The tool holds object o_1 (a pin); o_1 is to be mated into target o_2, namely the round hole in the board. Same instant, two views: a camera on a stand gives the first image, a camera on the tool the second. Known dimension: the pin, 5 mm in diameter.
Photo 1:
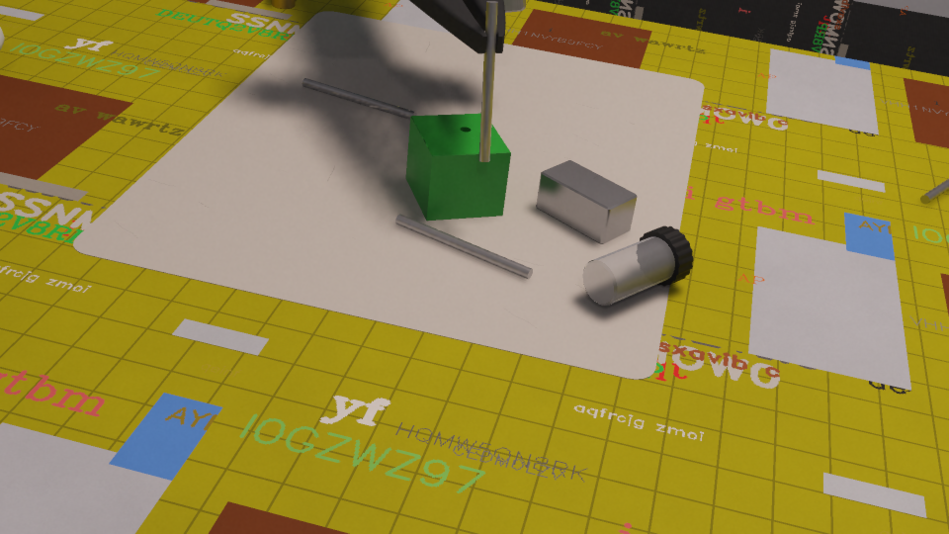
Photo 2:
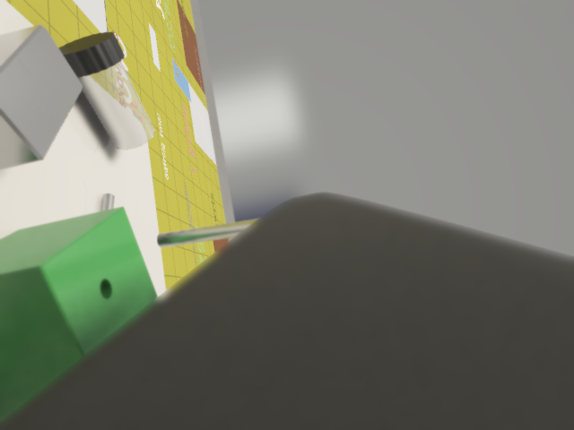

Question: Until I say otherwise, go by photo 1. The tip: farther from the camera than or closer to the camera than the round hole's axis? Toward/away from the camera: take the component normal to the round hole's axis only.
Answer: closer
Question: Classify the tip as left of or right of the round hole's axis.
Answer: right
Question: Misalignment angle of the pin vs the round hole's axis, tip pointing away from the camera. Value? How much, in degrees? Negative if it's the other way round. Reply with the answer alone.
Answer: -10
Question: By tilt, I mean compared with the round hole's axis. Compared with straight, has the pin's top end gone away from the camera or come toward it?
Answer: Away
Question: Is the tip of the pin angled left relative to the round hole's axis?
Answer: no
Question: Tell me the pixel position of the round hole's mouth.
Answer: (465, 129)
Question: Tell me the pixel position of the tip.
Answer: (484, 160)
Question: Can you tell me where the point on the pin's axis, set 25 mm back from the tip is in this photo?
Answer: (487, 107)
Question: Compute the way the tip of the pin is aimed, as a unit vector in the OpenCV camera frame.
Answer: [-0.05, 0.92, 0.39]
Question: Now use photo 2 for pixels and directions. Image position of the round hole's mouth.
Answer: (106, 288)
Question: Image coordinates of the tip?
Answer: (161, 240)
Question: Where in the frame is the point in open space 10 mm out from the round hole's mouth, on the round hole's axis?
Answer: (142, 281)
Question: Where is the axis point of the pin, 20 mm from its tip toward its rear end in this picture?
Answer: (212, 233)
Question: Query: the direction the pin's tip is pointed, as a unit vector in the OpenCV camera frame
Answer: [-0.96, 0.15, 0.24]
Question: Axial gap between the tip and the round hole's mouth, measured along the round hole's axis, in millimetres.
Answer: 2.4 mm
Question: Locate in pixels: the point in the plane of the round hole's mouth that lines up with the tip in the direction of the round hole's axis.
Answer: (154, 242)
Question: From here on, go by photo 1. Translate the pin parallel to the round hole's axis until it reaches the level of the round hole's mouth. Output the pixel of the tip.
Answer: (483, 165)
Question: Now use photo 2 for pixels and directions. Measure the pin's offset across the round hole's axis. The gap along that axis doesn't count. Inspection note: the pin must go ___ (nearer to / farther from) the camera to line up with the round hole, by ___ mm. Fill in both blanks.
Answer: Nearer to, 34.6 mm
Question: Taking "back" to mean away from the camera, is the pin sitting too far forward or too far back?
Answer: too far back
